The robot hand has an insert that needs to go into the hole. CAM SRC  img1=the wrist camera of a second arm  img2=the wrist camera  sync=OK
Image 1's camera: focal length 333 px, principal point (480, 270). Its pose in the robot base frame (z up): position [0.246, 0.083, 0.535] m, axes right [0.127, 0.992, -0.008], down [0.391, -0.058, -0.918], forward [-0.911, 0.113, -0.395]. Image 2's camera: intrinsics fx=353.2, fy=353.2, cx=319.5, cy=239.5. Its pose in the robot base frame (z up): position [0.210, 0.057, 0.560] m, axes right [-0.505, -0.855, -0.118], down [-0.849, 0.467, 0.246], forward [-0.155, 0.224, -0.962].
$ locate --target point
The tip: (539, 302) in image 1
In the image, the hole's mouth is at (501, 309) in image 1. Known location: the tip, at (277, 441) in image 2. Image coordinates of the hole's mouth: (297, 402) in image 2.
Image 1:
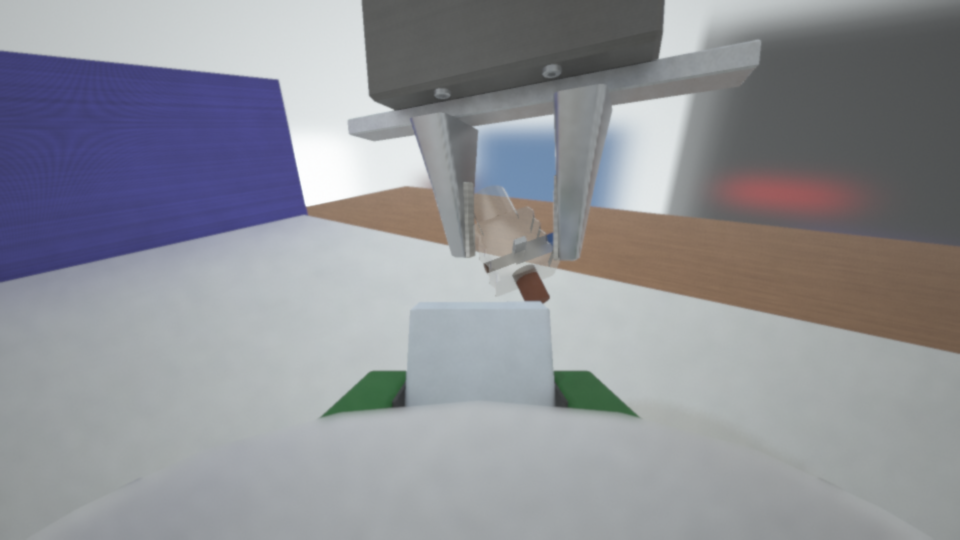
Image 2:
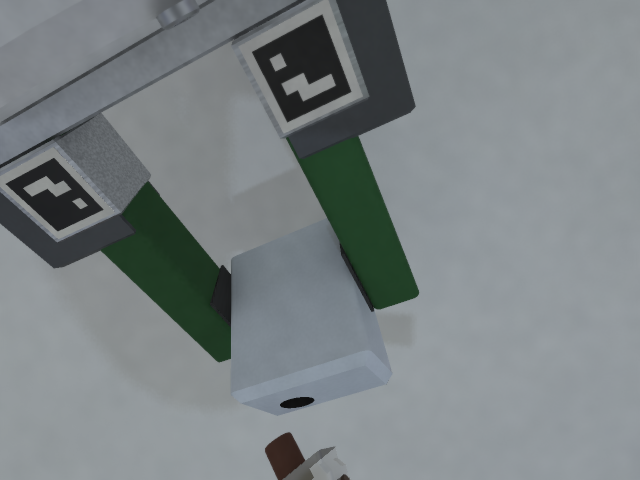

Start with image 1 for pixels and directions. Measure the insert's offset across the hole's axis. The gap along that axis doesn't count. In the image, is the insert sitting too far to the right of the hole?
Yes
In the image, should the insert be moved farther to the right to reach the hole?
No
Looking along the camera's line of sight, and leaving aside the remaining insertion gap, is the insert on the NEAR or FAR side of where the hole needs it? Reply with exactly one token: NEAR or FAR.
FAR
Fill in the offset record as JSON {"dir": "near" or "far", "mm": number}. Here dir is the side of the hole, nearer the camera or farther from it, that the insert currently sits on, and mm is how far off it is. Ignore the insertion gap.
{"dir": "far", "mm": 15.3}
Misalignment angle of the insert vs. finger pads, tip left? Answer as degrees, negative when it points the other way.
-32
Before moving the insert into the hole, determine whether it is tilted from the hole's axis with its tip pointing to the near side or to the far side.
Near side
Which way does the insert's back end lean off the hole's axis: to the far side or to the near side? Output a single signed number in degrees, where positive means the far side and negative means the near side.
6
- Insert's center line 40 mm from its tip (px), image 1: (492, 208)
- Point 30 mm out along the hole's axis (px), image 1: (499, 212)
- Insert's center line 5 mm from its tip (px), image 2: (286, 459)
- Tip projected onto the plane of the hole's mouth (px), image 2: (276, 424)
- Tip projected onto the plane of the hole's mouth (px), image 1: (539, 315)
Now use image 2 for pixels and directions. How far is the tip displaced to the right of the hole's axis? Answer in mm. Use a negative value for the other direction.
-5.9
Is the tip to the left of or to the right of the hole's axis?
Left
